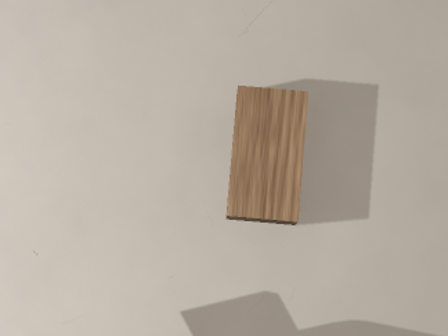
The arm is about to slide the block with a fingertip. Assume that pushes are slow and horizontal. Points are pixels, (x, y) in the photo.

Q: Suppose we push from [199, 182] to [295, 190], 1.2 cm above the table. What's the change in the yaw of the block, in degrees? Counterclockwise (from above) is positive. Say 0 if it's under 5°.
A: 56
